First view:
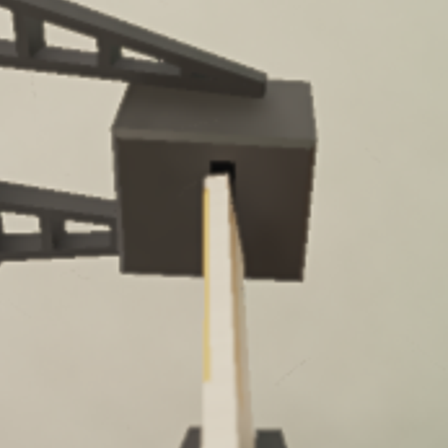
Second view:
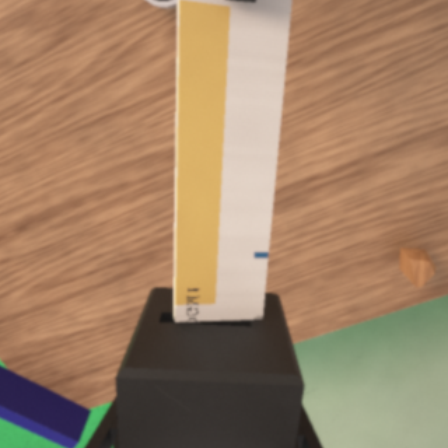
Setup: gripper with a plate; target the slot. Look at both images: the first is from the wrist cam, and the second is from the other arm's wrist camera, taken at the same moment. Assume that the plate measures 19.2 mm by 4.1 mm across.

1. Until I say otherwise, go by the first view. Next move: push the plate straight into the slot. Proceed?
Not yet. Swing the plate's back end 3° left, pivoting on its leading end. Roll it 11° clockwise, as seen from its back end. Move the plate 0.8 mm left and 2.6 mm to the near side. Then push it straight in.

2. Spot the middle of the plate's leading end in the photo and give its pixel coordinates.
[224, 218]

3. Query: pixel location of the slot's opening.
[221, 206]

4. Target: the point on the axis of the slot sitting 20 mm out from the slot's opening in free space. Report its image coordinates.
[216, 262]

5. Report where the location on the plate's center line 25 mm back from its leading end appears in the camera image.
[226, 292]

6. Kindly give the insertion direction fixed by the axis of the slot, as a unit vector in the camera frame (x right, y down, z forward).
[-0.02, -0.58, 0.81]

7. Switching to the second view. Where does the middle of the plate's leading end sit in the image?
[218, 317]

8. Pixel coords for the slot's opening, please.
[206, 319]

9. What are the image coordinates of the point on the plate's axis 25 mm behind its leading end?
[224, 202]

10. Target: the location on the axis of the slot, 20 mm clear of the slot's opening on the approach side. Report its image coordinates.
[209, 230]

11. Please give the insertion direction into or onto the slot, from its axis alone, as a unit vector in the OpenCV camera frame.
[-0.07, 0.91, 0.40]

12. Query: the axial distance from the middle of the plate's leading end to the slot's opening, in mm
0.3

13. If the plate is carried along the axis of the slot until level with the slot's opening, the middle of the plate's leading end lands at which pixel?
[218, 318]

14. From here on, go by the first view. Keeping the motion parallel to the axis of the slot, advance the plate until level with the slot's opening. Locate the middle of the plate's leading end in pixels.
[224, 218]

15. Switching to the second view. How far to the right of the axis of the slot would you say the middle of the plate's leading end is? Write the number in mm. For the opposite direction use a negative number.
2.6

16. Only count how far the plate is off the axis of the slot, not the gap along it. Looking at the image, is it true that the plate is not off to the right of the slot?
No
